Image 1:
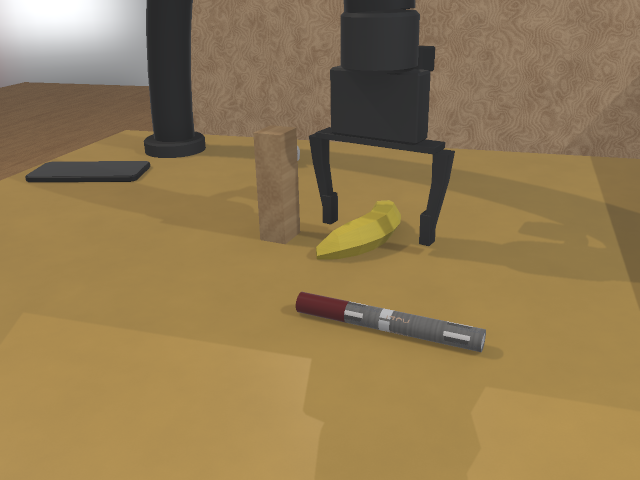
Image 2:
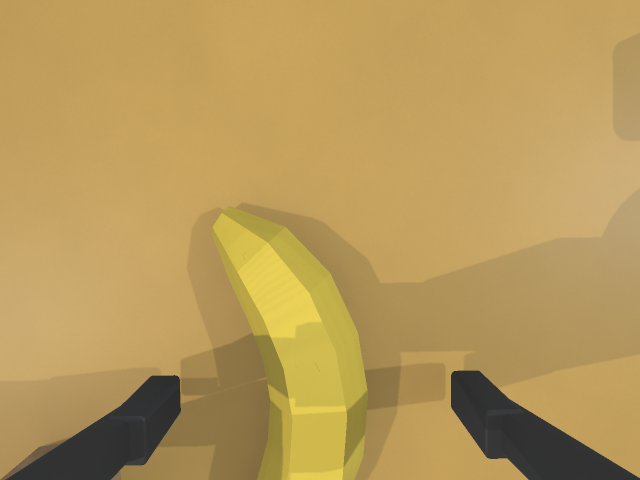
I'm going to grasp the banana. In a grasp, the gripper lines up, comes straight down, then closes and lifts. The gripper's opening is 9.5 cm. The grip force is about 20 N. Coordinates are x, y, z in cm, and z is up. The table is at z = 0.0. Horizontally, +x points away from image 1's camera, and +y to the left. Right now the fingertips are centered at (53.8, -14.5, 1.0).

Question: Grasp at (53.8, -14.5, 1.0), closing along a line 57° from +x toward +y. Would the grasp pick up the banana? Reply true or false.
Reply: true
